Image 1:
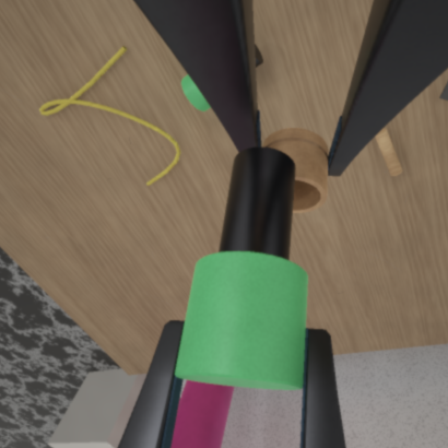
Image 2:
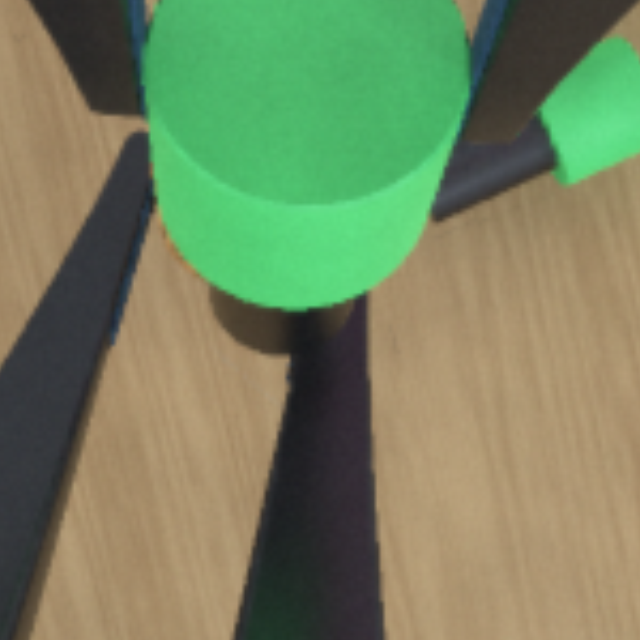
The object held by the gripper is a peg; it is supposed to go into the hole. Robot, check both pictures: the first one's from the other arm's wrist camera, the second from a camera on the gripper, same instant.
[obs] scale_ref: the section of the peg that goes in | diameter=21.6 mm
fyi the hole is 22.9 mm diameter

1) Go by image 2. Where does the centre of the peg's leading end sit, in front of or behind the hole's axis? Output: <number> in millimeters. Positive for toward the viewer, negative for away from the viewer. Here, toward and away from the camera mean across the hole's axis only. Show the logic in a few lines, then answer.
Image 2: tip at (281, 286), hole at (241, 154)
Image 1: tip at (264, 167), hole at (291, 196)
Let g be the gap along the axis, d the offset away from image 2's camera, and s the offset to the right in image 2
s ≈ 7.3 mm
In image 2 it looks -19.1 mm out along the axis: 0.42 g + 0.91 d - 0.04 s = -19.1
In image 1 it looks -9.3 mm out along the axis: 0.85 g + 0.52 d + 0.07 s = -9.3
Solving: g = 1.5 mm, d = -21.4 mm
Final answer: +21.4
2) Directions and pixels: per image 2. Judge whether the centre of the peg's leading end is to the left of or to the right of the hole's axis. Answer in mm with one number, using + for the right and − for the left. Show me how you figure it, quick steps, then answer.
Tip at (281, 286), hole at (241, 154)
Gap along the axis ≈ 1.6 mm
Pushed straight in, it lands at (281, 289)
Its miss has a component of 48.5 px to the right
Scale that way ≈ 6.67 px/mm
Offset = 48.5 / 6.67 = 7.3 mm
Final answer: +7.3
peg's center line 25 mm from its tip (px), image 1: (256, 232)
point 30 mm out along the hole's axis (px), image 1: (286, 267)
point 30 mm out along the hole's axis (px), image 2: (243, 58)
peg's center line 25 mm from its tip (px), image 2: (288, 221)
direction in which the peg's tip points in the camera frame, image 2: [0.01, 0.30, 0.95]
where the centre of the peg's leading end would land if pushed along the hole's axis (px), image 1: (264, 163)
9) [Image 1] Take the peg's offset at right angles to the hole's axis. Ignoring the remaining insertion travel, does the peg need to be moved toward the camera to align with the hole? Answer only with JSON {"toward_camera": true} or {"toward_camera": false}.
{"toward_camera": false}
